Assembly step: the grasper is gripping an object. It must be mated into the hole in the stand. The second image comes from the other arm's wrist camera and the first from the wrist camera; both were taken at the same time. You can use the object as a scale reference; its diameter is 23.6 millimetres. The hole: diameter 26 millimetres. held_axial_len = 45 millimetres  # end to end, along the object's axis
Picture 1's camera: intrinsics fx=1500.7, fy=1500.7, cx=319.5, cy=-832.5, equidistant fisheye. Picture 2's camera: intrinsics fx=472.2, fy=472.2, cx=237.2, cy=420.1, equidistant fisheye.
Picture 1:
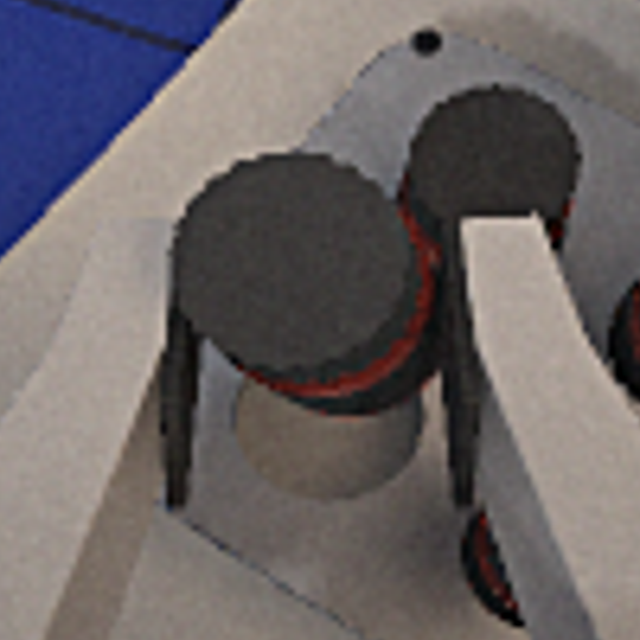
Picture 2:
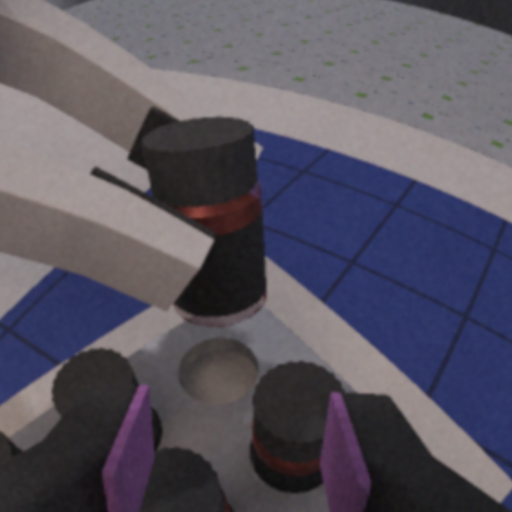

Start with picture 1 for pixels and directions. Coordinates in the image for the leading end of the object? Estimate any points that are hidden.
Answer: x=353, y=328
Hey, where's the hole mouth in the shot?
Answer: x=328, y=416
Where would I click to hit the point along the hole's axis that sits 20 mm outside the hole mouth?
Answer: x=328, y=391
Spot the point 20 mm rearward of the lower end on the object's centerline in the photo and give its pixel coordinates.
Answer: x=327, y=301
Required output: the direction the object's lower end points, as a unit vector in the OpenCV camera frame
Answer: [0.15, 0.79, 0.59]
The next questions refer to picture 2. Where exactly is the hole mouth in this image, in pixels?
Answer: x=218, y=369
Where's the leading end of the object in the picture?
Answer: x=220, y=301
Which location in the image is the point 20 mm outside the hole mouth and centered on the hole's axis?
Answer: x=211, y=330
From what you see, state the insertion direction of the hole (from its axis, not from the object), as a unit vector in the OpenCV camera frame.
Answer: [0.06, 0.47, 0.88]
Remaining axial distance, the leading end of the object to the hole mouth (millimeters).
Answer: 36 mm
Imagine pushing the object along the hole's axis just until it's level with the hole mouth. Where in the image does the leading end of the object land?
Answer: x=230, y=380
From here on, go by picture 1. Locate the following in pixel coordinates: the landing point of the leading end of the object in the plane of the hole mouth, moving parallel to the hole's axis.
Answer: x=350, y=383
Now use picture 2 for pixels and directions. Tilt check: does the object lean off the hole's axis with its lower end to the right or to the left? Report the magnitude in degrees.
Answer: 0 degrees
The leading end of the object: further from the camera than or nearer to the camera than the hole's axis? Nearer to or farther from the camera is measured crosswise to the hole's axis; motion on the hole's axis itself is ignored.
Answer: nearer
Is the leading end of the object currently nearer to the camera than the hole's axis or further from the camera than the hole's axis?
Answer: nearer
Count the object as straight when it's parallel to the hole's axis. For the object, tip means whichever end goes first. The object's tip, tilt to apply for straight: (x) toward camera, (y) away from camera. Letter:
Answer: y
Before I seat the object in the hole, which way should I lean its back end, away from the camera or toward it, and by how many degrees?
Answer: Toward the camera, by 9 degrees.
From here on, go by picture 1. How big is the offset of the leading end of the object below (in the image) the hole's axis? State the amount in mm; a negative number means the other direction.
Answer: -5
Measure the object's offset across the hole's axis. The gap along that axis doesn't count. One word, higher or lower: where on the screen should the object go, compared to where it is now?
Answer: lower
